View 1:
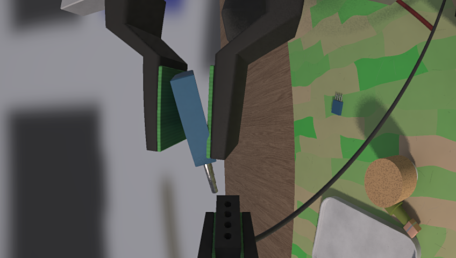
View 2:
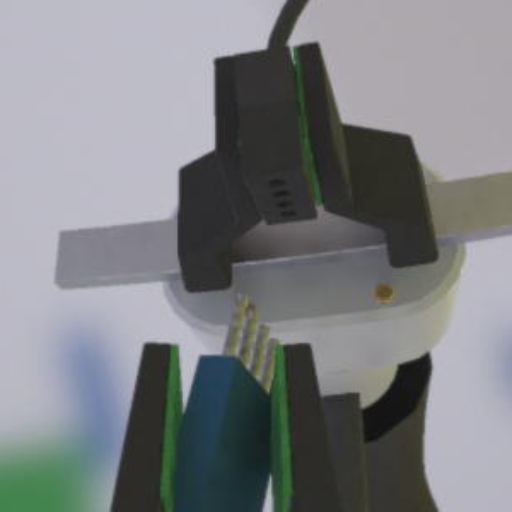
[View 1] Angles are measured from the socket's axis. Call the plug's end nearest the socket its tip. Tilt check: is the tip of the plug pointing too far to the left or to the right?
right

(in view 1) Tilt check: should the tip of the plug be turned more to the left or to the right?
left

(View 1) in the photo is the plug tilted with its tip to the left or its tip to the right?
right

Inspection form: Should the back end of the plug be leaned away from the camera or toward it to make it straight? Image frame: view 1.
The back end should be leaned 17° toward the camera.

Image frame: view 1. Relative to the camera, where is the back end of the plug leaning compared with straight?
Away from the camera

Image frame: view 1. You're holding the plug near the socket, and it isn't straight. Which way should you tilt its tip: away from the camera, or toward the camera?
away

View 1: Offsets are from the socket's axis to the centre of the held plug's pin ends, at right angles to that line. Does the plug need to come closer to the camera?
Yes.

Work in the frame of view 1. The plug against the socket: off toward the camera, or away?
away

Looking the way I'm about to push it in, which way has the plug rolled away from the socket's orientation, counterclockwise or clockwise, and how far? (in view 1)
Counterclockwise, 12°.

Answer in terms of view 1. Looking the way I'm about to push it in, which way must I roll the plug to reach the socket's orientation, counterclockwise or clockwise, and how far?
Clockwise, 12°.

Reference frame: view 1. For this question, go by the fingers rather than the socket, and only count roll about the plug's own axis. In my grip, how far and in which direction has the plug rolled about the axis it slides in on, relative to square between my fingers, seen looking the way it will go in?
23° counterclockwise

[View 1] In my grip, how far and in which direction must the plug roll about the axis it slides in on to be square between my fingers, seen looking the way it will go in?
23° clockwise

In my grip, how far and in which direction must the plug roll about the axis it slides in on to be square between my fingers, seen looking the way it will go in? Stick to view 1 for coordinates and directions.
23° clockwise

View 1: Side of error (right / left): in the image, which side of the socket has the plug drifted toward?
Left

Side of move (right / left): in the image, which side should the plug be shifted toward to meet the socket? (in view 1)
Right

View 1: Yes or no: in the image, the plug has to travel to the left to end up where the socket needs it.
No
